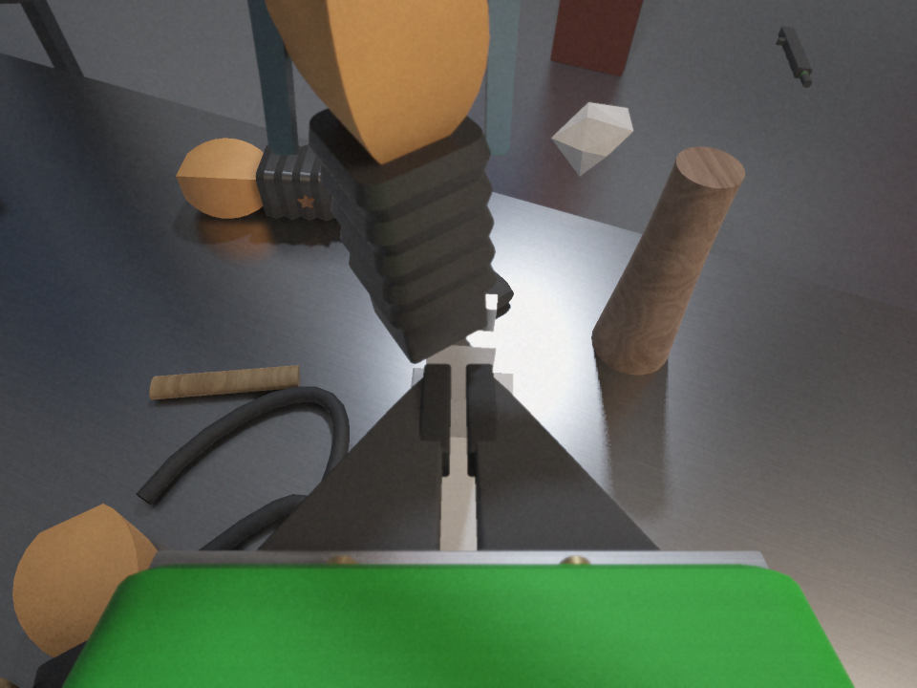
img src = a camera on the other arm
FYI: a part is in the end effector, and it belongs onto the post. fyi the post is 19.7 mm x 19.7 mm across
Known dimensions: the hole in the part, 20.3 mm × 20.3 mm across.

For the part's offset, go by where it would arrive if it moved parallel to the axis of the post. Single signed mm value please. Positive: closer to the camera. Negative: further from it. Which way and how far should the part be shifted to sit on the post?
-4.6
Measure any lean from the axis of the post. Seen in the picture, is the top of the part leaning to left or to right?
left
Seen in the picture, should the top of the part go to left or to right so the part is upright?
right
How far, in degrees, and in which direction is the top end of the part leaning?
7° to the left
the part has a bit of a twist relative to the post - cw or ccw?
ccw
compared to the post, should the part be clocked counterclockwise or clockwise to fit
clockwise
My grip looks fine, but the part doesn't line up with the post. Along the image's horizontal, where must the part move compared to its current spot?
To the right of it.
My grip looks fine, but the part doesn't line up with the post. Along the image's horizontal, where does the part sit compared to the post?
To the left of it.
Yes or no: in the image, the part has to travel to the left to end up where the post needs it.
No
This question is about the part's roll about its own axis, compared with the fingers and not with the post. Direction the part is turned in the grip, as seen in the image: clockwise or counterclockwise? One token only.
counterclockwise
